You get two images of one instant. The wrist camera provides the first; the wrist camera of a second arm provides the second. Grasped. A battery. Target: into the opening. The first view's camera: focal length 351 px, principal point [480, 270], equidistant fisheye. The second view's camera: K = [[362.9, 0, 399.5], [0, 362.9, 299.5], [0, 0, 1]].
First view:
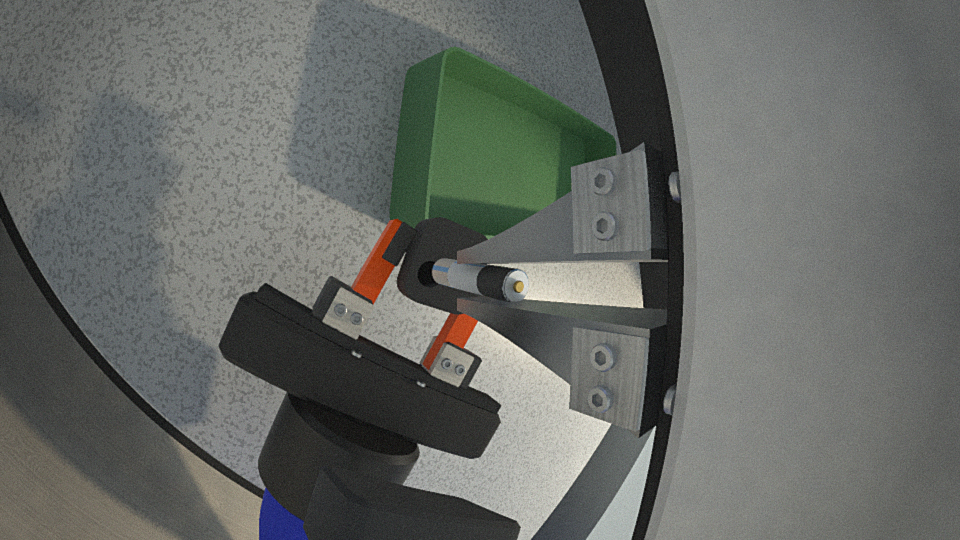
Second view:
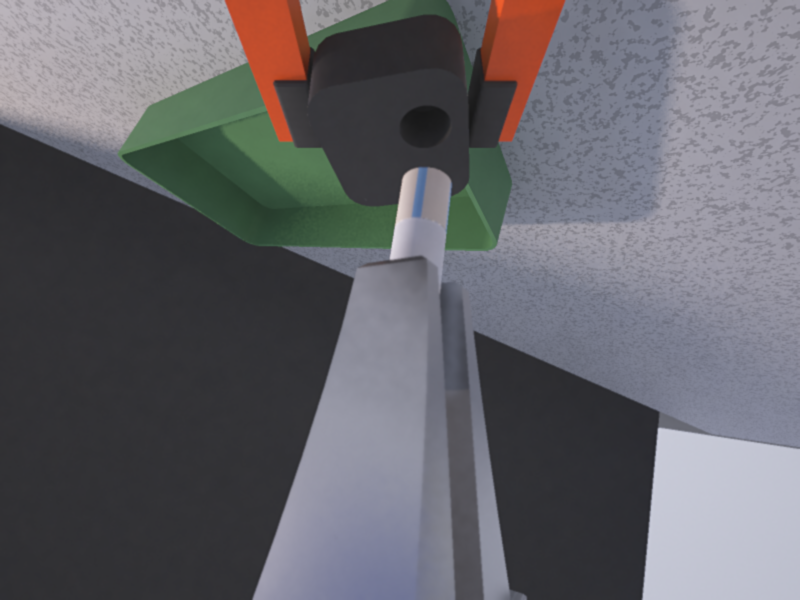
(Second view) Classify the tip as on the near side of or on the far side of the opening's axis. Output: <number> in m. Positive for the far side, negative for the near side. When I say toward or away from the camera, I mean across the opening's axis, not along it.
0.003
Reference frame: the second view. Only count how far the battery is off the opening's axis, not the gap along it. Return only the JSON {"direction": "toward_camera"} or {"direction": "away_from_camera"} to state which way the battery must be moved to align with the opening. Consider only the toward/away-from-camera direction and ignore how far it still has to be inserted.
{"direction": "toward_camera"}
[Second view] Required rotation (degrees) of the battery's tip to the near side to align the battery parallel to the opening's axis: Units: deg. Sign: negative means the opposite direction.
-3
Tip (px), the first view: [443, 271]
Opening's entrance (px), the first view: [430, 274]
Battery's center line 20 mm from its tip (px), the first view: [471, 277]
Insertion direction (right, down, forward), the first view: [-0.45, -0.08, 0.89]
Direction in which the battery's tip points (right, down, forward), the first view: [-0.58, -0.10, 0.81]
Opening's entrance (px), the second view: [425, 128]
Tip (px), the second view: [427, 182]
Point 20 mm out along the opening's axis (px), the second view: [428, 203]
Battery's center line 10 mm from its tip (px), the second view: [421, 222]
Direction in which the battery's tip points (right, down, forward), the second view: [0.14, -0.94, 0.32]
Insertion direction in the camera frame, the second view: [0.00, -0.93, 0.38]
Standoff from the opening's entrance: 0.013 m
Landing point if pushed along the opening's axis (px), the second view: [425, 137]
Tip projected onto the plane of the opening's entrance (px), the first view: [432, 268]
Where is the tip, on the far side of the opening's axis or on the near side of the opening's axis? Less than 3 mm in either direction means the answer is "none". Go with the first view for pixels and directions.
none
